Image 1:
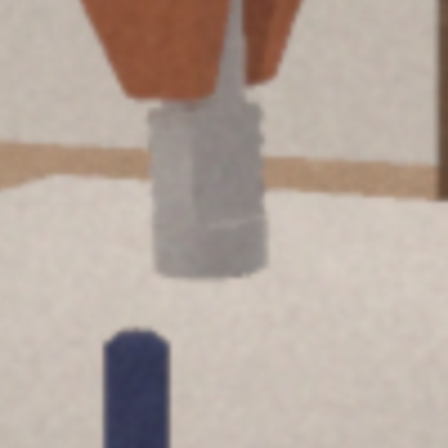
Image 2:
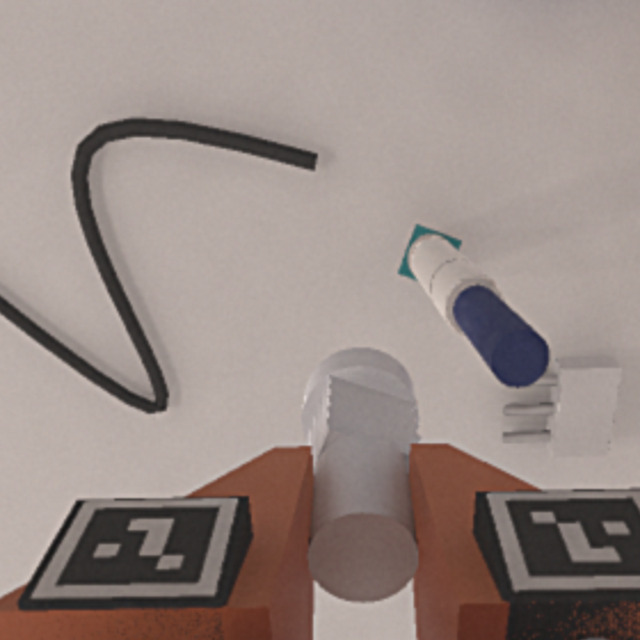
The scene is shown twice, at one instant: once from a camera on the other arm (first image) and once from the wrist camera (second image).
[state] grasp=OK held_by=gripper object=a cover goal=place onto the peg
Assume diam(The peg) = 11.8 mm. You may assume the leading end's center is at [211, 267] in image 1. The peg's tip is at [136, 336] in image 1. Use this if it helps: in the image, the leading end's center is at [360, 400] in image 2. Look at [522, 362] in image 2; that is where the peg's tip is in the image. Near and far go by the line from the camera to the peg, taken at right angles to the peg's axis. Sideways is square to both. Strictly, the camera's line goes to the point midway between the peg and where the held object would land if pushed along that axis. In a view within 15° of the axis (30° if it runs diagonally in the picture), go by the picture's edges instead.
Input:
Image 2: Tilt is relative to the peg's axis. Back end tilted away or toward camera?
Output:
away
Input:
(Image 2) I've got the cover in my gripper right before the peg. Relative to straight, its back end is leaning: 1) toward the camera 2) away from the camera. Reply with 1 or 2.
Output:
2
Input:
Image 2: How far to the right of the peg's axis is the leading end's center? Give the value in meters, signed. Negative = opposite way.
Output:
-0.031
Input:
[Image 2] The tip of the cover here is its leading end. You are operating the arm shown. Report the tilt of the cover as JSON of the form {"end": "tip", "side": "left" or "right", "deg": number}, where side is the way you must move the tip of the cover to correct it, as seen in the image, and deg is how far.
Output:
{"end": "tip", "side": "left", "deg": 5}
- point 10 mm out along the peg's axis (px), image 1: [136, 280]
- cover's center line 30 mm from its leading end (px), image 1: [203, 107]
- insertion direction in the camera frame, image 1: [0.02, 0.93, 0.37]
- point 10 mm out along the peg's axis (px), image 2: [535, 376]
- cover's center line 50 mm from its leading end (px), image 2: [362, 545]
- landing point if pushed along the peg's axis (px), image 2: [359, 396]
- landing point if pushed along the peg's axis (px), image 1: [210, 280]
